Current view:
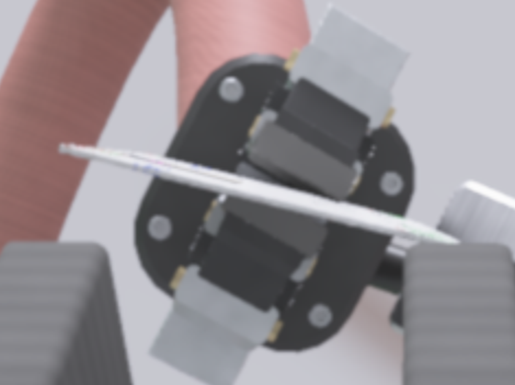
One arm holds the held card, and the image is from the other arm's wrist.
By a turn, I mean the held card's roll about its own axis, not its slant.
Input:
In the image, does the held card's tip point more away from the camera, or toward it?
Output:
toward
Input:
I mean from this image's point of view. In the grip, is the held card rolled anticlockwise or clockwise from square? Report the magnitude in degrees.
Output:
anticlockwise, 15.4°
